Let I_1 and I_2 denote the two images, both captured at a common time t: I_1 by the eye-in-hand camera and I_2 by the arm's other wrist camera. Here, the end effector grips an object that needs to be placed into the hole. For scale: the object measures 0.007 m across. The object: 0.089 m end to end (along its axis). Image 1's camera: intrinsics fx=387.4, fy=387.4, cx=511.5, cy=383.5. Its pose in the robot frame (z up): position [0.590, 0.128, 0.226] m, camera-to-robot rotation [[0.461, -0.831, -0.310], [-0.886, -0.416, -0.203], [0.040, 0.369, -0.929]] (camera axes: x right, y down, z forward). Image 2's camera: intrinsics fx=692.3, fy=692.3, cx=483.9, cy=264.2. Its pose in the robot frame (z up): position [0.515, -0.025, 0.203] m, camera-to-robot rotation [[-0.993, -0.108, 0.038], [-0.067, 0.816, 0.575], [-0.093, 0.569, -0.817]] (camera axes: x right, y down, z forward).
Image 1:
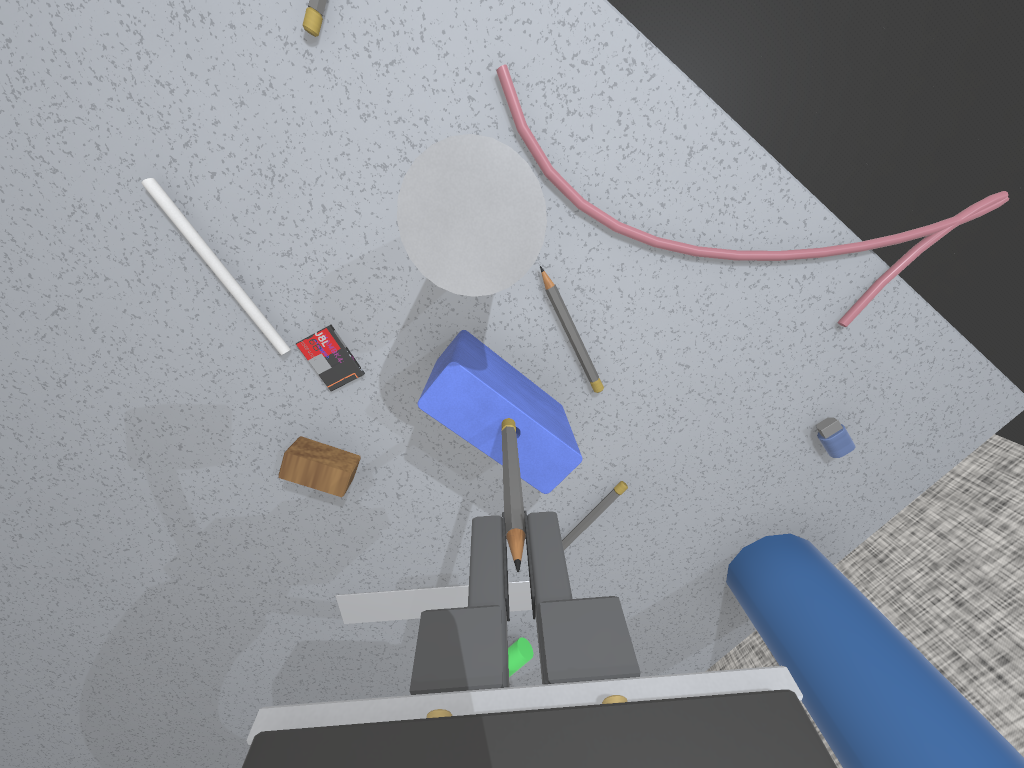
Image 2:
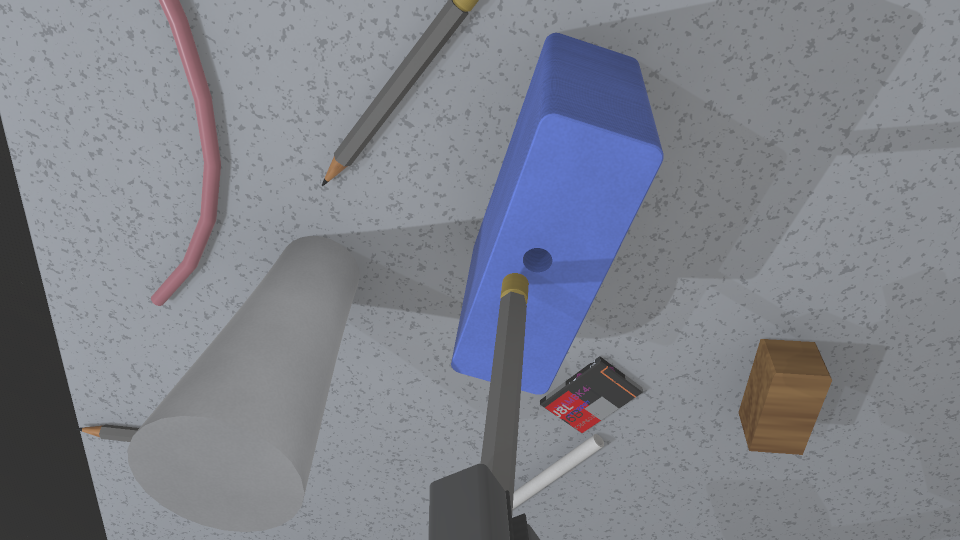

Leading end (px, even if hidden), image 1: x=508, y=423
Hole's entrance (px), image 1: x=513, y=433
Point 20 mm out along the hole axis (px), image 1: x=514, y=454
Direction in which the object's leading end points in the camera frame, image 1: [-0.04, -0.37, 0.93]
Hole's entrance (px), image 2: x=537, y=260
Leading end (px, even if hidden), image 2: x=515, y=281
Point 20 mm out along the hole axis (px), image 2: x=535, y=307
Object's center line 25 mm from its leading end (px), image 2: x=509, y=344
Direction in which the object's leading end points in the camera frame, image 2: [0.09, -0.57, 0.82]
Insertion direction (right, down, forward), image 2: [0.09, -0.57, 0.82]
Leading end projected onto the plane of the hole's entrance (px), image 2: x=516, y=274
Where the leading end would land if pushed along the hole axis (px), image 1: x=508, y=420
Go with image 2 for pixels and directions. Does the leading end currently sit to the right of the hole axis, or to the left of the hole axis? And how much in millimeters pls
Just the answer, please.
5.3 mm left
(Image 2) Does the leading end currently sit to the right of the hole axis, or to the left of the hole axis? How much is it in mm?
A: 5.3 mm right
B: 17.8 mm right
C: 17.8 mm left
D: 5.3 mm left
D
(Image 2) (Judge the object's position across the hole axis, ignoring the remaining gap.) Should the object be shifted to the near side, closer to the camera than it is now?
Yes
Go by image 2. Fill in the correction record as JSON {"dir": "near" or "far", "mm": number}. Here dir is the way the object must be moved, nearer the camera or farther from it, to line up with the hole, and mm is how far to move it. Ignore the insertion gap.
{"dir": "near", "mm": 5.2}
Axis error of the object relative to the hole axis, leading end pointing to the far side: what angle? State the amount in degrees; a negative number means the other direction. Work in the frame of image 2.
0.0
